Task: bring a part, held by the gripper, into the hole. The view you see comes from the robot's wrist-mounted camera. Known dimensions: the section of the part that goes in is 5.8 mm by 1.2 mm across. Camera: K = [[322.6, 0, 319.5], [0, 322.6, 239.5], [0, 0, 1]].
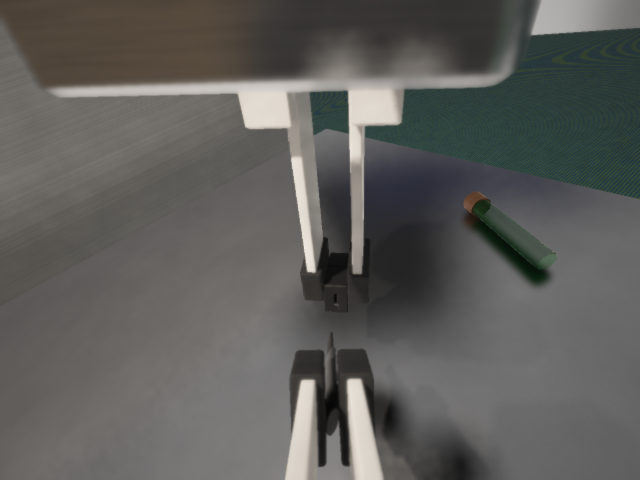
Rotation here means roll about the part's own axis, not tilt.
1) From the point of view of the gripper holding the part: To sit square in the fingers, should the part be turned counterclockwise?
yes
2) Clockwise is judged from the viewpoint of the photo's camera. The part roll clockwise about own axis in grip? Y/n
yes
